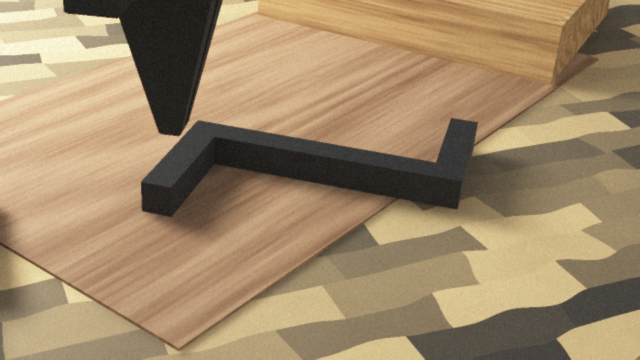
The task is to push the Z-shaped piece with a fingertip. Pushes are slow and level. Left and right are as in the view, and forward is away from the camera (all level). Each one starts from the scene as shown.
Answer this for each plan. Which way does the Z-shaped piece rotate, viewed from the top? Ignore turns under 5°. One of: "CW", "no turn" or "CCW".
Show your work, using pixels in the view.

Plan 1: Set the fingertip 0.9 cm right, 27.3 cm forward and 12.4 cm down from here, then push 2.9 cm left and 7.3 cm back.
Center of mass: (323, 163)
Path: (255, 117) to (192, 172)
Looking along the push, its line passes 5.9 cm right of the center of mass.
Pushing on the right turns it counterclockwise.
Answer: CCW

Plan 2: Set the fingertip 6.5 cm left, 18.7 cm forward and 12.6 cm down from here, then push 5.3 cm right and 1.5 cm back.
Center of mass: (323, 163)
Path: (102, 181) to (200, 201)
Looking along the push, its line passes 5.9 cm right of the center of mass.
Pushing on the right turns it counterclockwise.
Answer: CCW

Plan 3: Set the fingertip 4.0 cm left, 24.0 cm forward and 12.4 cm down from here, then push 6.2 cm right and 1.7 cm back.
Center of mass: (323, 163)
Path: (166, 136) to (273, 155)
The line of the push goes through the center of mass.
That leaves almost no lever to turn it.
Answer: no turn

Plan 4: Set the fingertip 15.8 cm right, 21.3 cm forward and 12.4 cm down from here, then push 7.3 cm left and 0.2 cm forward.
Center of mass: (323, 163)
Path: (516, 176) to (385, 167)
Looking along the push, its line passes 0.1 cm right of the center of mass.
That leaves almost no lever to turn it.
Answer: no turn

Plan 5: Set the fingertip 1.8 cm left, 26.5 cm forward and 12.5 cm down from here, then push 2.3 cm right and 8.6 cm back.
Center of mass: (323, 163)
Path: (208, 120) to (234, 194)
Looking along the push, its line passes 5.4 cm right of the center of mass.
Pushing on the right turns it counterclockwise.
Answer: CCW
